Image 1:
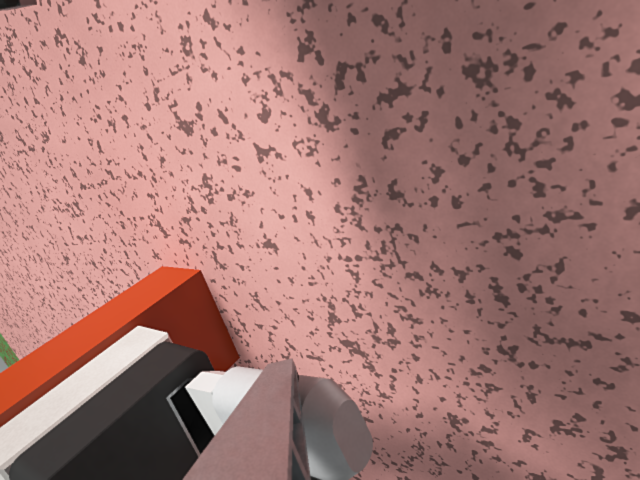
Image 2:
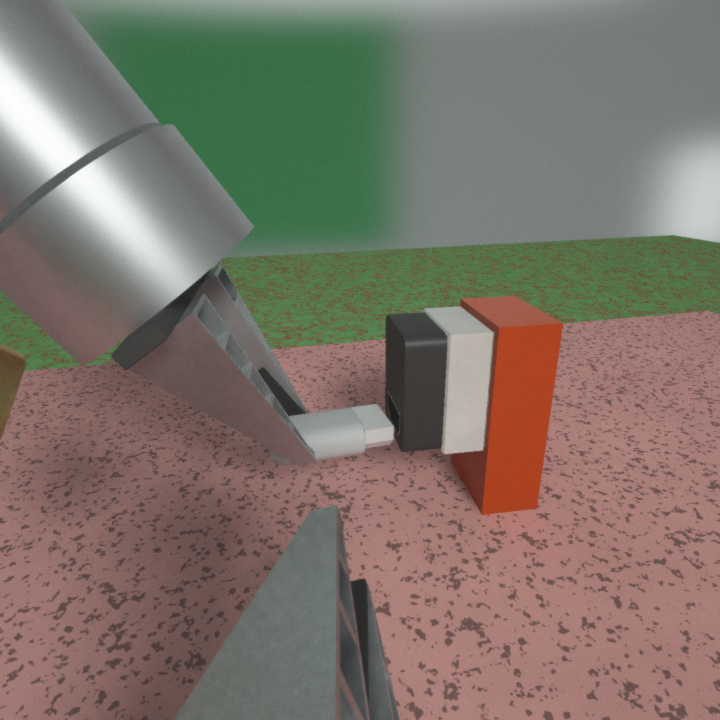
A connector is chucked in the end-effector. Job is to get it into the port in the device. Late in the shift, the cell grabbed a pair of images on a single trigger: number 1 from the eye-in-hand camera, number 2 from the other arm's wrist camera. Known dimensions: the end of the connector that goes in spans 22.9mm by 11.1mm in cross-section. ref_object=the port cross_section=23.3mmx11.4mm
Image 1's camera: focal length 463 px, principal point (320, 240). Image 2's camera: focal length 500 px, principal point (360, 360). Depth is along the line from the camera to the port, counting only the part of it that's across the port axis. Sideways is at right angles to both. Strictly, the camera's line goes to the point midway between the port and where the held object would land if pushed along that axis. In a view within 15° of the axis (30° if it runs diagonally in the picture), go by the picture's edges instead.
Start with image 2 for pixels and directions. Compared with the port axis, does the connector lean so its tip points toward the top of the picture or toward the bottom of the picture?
up
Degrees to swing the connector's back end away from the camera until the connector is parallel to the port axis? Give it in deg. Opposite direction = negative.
7
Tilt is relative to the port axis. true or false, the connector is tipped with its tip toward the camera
false
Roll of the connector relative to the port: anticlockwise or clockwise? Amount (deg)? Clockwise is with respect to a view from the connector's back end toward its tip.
0 degrees
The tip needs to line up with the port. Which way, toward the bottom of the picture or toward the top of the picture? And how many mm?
4.2 mm up
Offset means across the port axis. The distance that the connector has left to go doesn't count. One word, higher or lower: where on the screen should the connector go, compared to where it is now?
higher
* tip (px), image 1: (216, 403)
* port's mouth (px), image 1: (199, 412)
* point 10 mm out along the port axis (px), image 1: (220, 421)
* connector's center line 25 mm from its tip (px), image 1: (270, 416)
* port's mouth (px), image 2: (393, 415)
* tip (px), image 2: (385, 425)
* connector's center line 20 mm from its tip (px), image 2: (343, 431)
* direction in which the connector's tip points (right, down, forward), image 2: [0.96, -0.11, 0.27]
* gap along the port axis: 4.4 mm
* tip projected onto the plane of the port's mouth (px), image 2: (394, 424)
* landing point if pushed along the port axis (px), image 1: (206, 400)
